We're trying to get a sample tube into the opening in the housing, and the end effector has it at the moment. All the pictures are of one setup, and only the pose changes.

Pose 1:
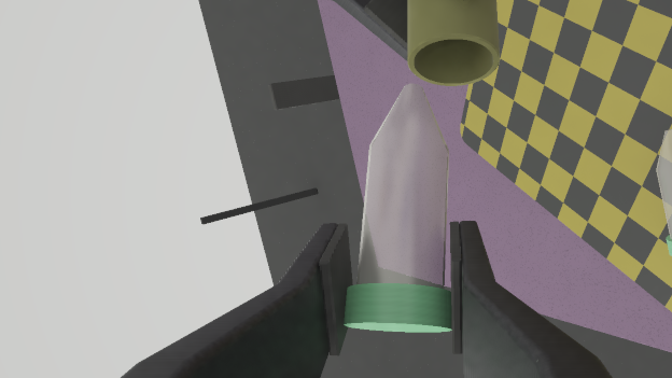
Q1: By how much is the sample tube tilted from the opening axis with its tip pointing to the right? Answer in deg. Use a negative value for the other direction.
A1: 3
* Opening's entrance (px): (453, 63)

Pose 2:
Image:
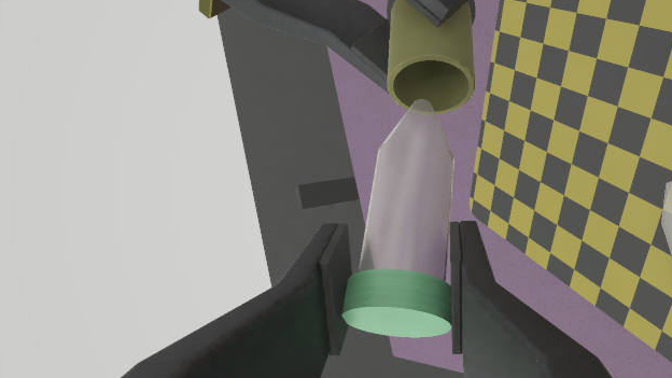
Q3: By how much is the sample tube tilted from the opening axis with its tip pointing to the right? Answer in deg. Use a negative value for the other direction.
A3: 5
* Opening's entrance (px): (431, 87)

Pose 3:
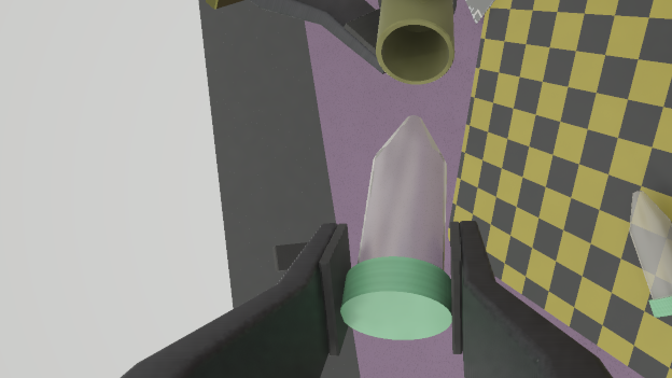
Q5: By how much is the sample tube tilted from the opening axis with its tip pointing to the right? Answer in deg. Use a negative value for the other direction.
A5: 2
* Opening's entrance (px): (415, 54)

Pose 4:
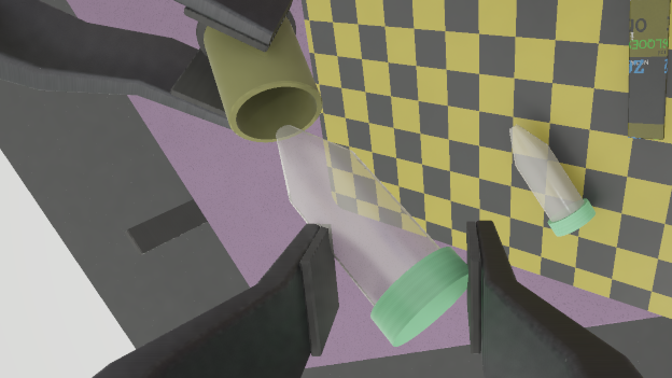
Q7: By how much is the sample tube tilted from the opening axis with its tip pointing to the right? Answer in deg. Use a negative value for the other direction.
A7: -17
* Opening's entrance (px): (277, 114)

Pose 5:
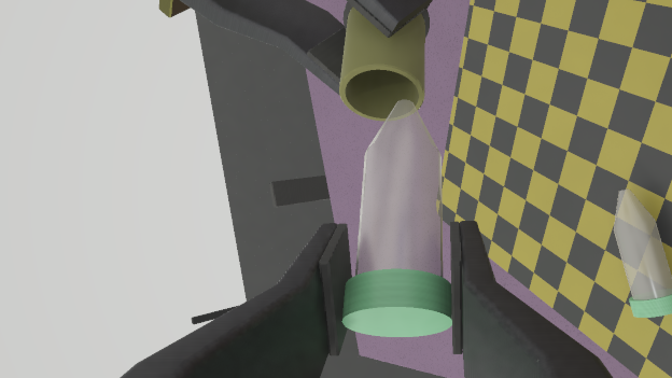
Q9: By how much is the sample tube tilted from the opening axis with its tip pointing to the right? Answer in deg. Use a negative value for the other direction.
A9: 0
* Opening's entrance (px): (382, 95)

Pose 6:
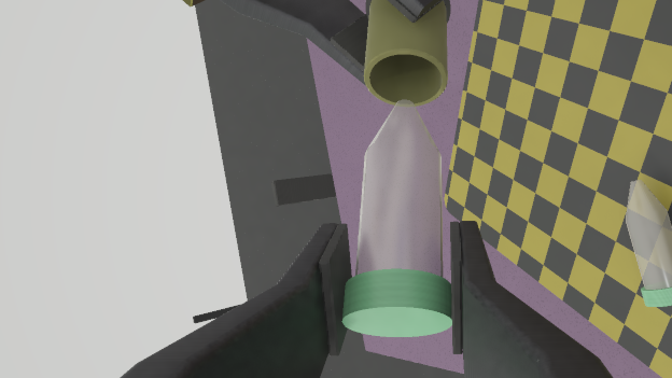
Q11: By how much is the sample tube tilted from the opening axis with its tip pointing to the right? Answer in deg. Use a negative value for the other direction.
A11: 0
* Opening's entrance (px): (405, 80)

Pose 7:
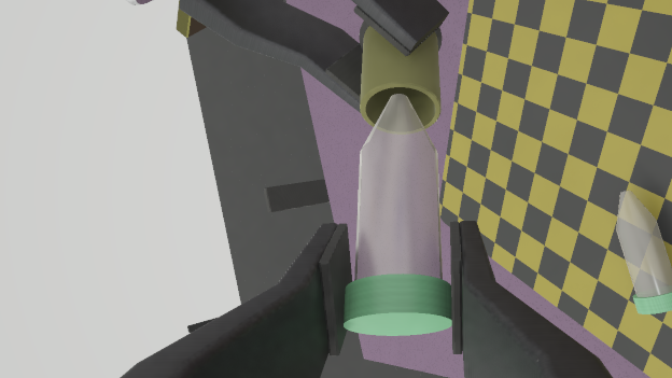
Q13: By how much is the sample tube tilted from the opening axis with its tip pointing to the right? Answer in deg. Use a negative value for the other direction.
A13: 0
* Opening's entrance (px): (400, 110)

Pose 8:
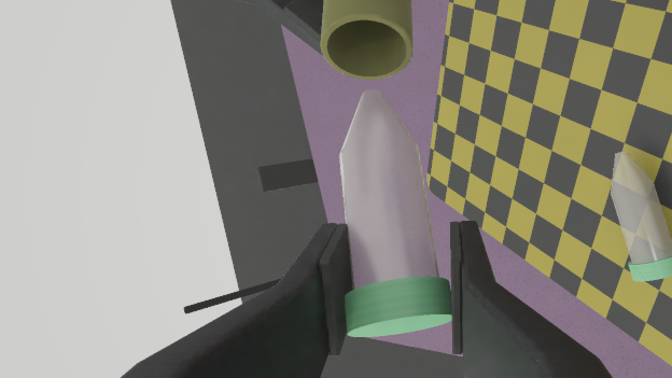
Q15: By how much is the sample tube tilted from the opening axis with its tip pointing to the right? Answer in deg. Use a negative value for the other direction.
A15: -7
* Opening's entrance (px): (367, 50)
